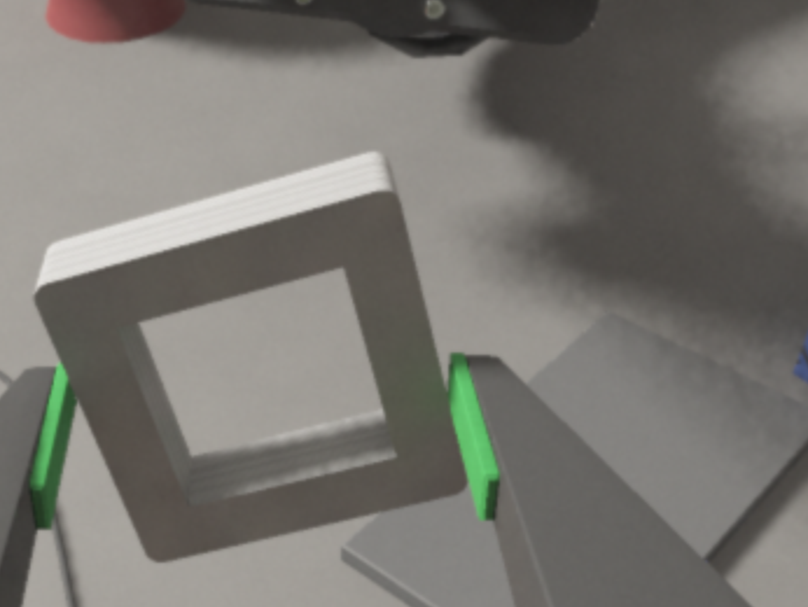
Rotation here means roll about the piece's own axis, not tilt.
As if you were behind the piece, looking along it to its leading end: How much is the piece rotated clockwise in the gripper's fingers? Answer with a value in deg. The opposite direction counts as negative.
-15
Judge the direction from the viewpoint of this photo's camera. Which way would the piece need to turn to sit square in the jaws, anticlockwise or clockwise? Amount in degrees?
15° clockwise
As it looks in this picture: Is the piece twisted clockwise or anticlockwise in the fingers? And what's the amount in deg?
15° anticlockwise
